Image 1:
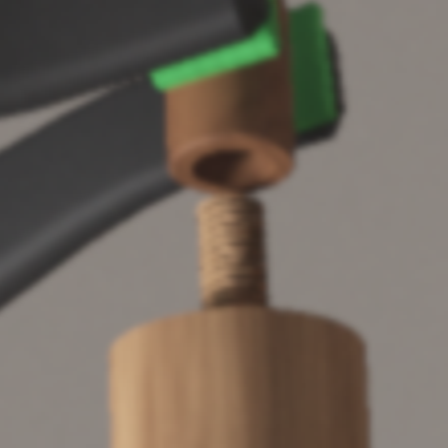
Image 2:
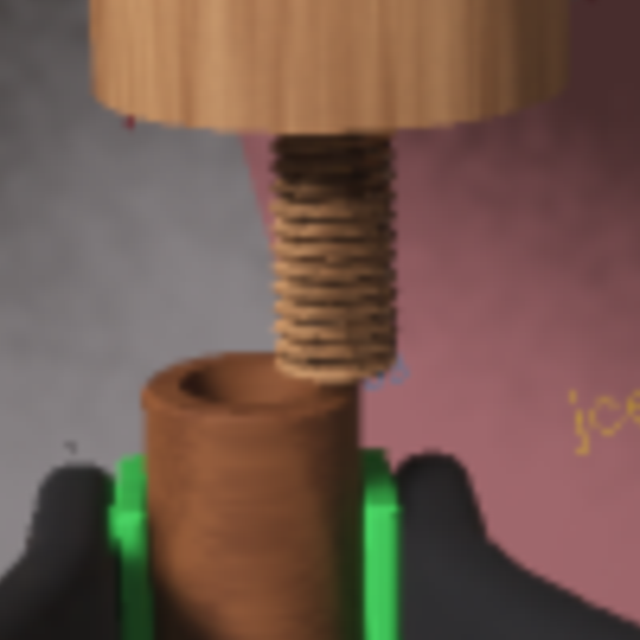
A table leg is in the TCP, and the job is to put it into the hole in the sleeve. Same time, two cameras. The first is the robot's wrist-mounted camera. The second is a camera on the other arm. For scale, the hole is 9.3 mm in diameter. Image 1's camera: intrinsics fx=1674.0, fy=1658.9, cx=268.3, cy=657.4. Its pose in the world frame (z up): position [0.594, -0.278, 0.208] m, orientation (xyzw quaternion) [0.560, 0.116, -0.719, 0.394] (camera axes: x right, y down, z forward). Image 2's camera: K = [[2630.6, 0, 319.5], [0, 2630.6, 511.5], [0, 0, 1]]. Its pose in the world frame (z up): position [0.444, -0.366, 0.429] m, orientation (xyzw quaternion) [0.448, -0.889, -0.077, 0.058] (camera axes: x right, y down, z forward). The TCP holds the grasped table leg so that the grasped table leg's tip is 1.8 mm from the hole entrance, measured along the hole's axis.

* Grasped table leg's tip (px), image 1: (231, 207)
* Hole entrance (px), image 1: (232, 168)
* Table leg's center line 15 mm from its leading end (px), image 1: (236, 331)
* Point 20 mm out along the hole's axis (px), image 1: (239, 338)
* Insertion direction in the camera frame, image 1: [-0.04, -0.98, 0.18]
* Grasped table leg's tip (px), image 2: (336, 365)
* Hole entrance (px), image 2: (251, 381)
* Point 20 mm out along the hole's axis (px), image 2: (240, 72)
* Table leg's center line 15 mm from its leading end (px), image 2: (331, 130)
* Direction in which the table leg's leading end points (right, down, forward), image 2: [0.02, 0.94, 0.35]
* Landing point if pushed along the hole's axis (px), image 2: (337, 391)
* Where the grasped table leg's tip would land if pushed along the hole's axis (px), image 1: (231, 193)
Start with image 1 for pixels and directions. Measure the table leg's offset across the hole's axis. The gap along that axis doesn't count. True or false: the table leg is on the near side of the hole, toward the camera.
False
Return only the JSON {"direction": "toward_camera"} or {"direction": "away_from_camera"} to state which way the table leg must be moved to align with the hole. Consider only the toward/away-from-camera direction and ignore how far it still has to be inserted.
{"direction": "toward_camera"}
